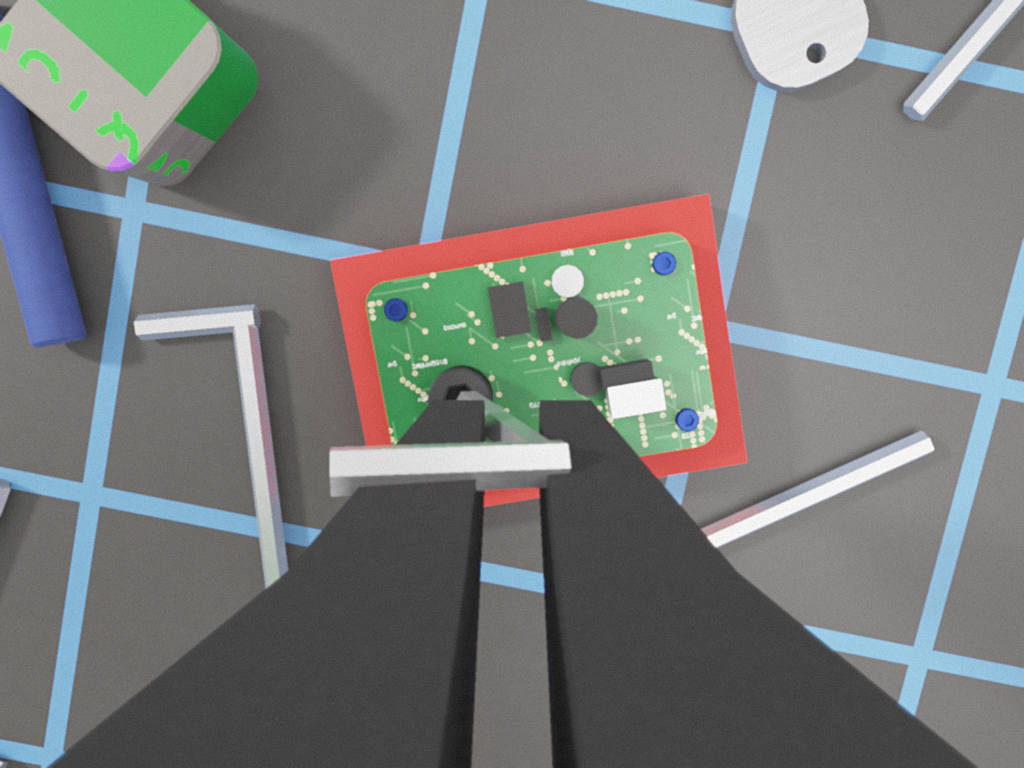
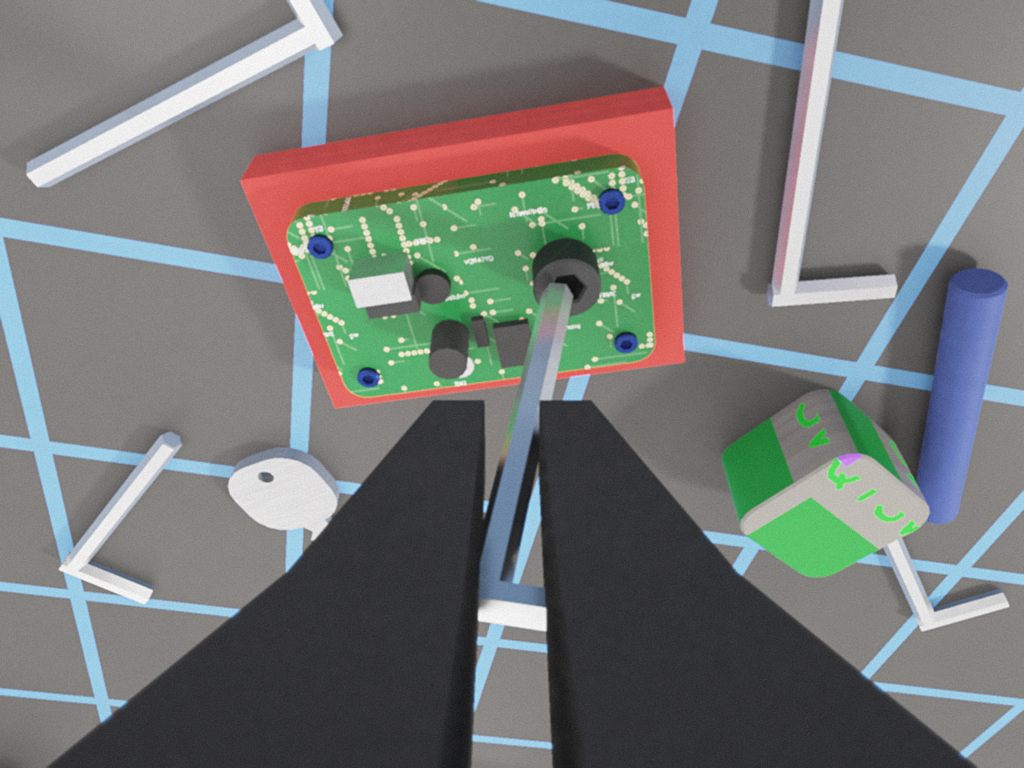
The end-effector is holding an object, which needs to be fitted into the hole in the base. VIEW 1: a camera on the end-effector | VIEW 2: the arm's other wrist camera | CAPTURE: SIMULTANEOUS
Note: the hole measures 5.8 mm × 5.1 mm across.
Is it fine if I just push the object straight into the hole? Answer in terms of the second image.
No. Tilt the object's tail end 10° right, pivoting on its tip. Turn it 10° counterclockwise, as seen from its tail end. Move the object 1.6 mm right. Then guide it straight in.
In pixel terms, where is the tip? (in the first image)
(468, 403)
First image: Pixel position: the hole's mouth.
(459, 400)
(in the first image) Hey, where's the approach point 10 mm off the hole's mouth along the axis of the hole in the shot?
(455, 408)
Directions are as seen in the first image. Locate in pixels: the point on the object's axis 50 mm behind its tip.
(521, 448)
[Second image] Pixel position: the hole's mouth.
(567, 289)
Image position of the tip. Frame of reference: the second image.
(557, 293)
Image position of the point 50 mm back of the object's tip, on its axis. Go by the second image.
(502, 528)
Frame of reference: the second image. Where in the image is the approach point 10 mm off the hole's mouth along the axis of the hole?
(570, 324)
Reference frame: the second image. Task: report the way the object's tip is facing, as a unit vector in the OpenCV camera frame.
[0.18, -0.65, 0.74]
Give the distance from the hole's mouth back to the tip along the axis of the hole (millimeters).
1.6 mm
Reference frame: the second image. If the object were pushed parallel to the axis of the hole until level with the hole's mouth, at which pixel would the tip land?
(557, 288)
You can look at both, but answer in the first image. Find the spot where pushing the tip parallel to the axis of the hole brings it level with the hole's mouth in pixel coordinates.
(469, 402)
